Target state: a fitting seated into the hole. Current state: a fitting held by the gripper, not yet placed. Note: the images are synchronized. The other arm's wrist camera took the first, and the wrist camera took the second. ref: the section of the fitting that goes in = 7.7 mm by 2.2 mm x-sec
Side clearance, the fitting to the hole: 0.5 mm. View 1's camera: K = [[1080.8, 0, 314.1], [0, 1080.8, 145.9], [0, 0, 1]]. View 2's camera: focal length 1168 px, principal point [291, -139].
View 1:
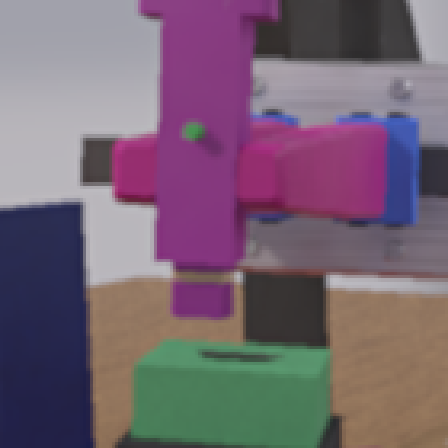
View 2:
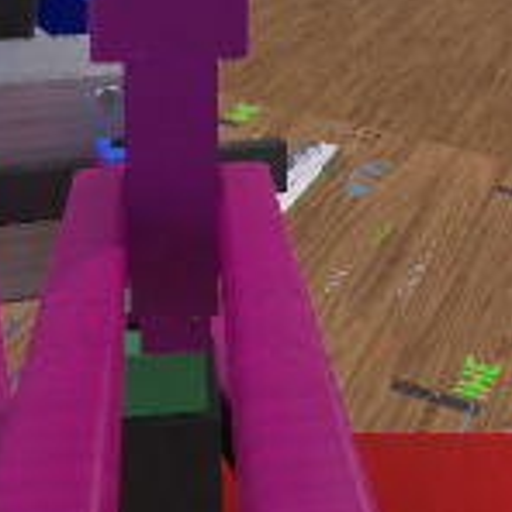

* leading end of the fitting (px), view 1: [199, 317]
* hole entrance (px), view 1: [237, 356]
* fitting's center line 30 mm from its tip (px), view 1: [207, 64]
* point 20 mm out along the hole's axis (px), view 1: [243, 174]
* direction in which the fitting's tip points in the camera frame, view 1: [-0.03, 1.00, -0.01]
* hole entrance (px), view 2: [120, 322]
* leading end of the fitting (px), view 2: [175, 346]
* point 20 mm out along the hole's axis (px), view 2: [113, 165]
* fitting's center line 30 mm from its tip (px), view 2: [170, 96]
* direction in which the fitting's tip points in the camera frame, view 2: [-0.01, 0.97, 0.24]
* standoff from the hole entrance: 2.3 mm
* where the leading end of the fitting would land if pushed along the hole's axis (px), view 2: [176, 365]
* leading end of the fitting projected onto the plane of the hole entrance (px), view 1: [198, 336]

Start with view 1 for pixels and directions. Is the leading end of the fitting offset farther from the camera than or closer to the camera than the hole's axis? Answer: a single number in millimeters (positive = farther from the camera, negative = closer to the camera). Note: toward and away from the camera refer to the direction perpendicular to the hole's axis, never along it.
9.9

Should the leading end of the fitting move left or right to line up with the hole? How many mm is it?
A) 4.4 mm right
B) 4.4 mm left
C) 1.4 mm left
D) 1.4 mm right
A

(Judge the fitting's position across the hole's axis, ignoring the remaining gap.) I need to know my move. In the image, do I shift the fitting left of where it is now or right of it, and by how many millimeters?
Right of it, 4.4 mm

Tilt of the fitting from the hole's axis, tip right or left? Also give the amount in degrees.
0 deg

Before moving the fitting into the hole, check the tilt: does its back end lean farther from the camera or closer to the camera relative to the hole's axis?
farther

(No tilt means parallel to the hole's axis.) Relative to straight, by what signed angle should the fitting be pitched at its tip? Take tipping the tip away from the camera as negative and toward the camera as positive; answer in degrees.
-2°

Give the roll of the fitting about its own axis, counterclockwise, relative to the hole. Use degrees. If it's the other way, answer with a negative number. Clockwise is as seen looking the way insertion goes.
0

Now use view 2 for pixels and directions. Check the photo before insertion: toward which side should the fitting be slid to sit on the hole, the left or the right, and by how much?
The left, 6.1 mm

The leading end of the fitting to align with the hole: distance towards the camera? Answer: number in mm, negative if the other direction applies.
-9.0

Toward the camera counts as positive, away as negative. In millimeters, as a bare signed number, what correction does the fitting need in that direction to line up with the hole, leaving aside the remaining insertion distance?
-9.0
